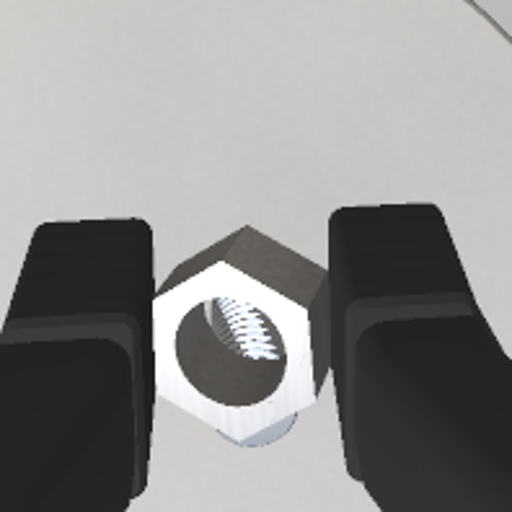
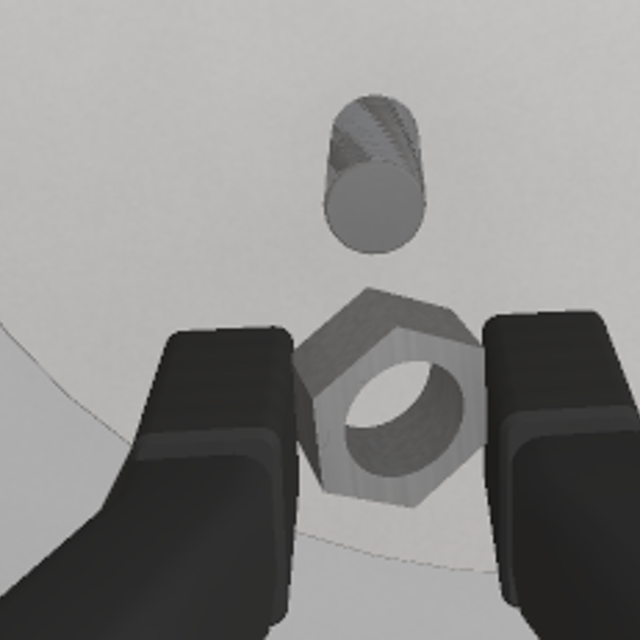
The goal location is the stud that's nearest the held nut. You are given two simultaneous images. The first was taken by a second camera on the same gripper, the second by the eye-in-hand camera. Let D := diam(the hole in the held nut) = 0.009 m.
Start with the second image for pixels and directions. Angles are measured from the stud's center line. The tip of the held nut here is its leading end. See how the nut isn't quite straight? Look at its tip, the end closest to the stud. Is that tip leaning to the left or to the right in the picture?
Left
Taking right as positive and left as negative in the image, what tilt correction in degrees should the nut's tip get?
18°
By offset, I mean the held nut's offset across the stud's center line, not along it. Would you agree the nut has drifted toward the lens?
No
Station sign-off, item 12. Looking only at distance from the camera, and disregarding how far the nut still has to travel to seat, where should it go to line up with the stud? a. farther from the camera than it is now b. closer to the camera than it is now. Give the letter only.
b
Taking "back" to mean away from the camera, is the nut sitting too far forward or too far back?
too far back
